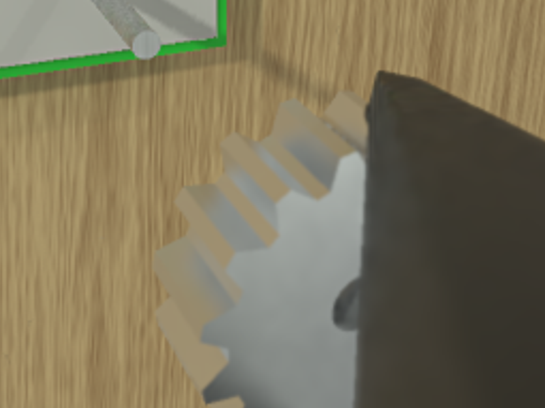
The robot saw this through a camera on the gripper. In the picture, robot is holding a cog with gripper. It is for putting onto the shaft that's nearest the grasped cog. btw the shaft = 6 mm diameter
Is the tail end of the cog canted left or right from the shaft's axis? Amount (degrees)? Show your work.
Leading end at [300, 237]
10 mm back along its center line: [343, 284]
If it were straight, that would be at [337, 282]
The difference has a component of 5.6 px right
At about 7.64 px/mm, that's 5.6 / 7.64 = 0.7 mm
Its tail end leans asin(0.7 / 10) = 4° that way, so its leading end points left
Final answer: right, 4 deg
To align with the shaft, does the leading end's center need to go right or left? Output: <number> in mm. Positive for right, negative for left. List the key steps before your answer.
Leading end at [300, 237], shaft at [146, 45]
Gap along the axis ≈ 72.6 mm
Pushed straight on, it lands at [139, 45]
Its miss has a component of 7.4 px left
Scale that way ≈ 4.9 px/mm
Offset = 7.4 / 4.9 = 1.5 mm
Final answer: 1.5
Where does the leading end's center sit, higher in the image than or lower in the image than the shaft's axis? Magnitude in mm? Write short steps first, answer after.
Leading end at [300, 237], shaft at [146, 45]
Gap along the axis ≈ 72.6 mm
Pushed straight on, it lands at [139, 45]
Its miss has a component of 1.2 px up in the image
Scale that way ≈ 4.68 px/mm
Offset = 1.2 / 4.68 = 0.3 mm
Final answer: higher, 0.3 mm
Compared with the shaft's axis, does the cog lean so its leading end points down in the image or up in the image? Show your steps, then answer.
Leading end at [300, 237]
10 mm back along its center line: [343, 284]
If it were straight, that would be at [337, 282]
The difference has a component of 4.0 px down in the image
At about 7.22 px/mm, that's 4.0 / 7.22 = 0.6 mm
Its tail end leans asin(0.6 / 10) = 3° that way, so its leading end points up in the image
Final answer: up
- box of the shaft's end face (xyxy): [132, 30, 160, 59]
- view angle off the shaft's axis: 27 deg
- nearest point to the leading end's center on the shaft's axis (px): [311, 236]
